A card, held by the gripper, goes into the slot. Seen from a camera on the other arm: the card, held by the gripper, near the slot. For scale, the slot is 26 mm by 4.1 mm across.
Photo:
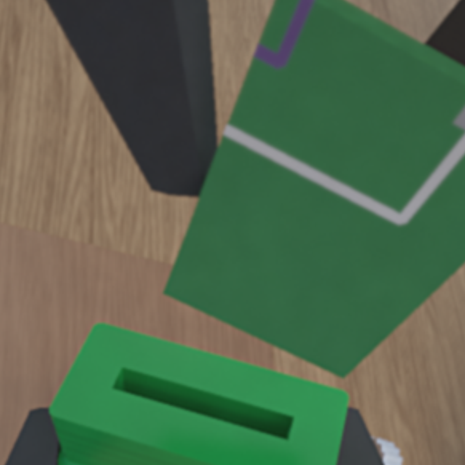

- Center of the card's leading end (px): (256, 331)
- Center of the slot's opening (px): (202, 402)
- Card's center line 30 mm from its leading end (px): (421, 87)
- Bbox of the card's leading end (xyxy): [161, 282, 345, 380]
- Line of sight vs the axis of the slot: 33°
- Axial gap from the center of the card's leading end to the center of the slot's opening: 14.5 mm
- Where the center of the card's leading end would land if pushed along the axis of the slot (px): (240, 398)
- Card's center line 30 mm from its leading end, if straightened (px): (321, 55)
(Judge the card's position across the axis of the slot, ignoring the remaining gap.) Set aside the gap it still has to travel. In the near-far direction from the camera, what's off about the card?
It's too far from the camera.
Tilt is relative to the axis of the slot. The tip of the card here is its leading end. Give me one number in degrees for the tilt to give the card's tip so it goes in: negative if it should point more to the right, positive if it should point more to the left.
-15°
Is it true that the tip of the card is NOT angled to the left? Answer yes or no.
no
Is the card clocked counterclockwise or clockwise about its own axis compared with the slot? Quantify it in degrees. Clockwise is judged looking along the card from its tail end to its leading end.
0°
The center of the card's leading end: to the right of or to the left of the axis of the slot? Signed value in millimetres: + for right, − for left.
5.2
